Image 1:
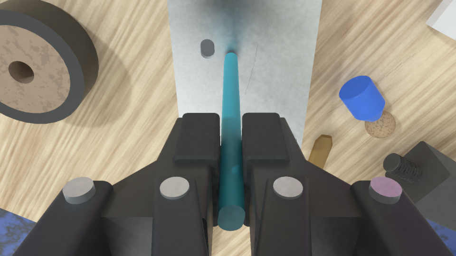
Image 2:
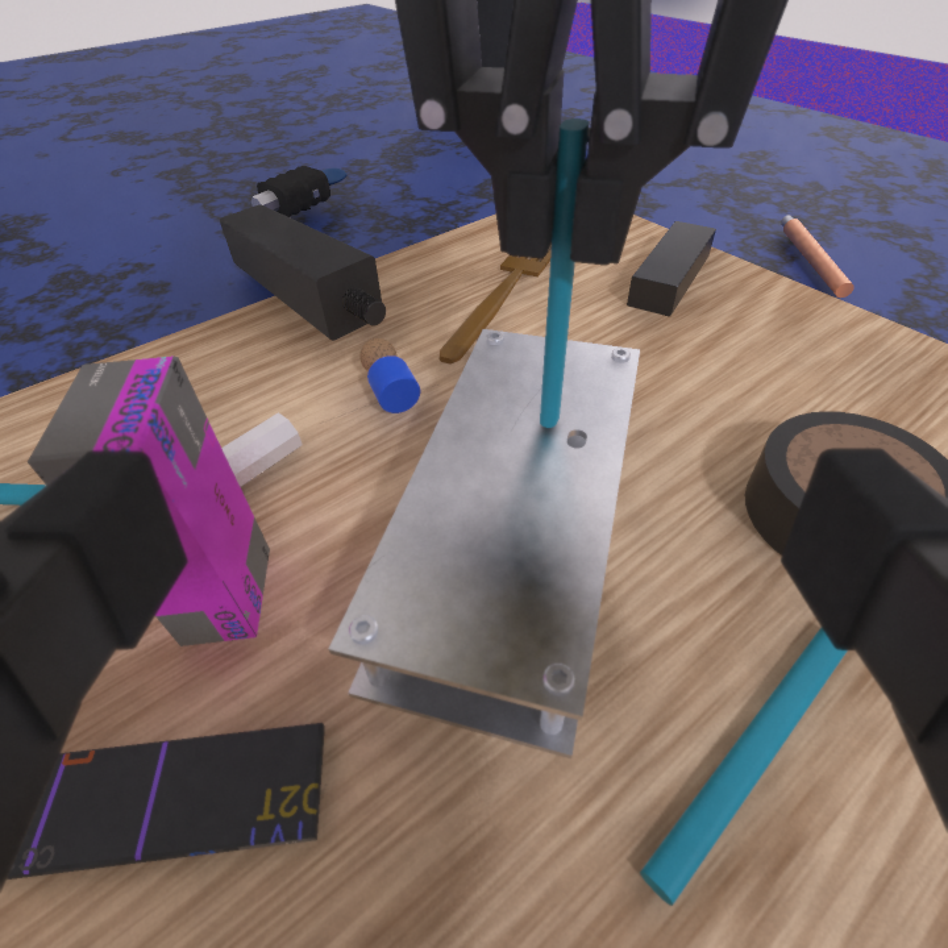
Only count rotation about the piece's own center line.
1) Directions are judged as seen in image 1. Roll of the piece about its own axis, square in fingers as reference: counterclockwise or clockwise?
clockwise
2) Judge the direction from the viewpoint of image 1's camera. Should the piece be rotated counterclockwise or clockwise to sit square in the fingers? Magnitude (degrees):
counterclockwise, 7 deg
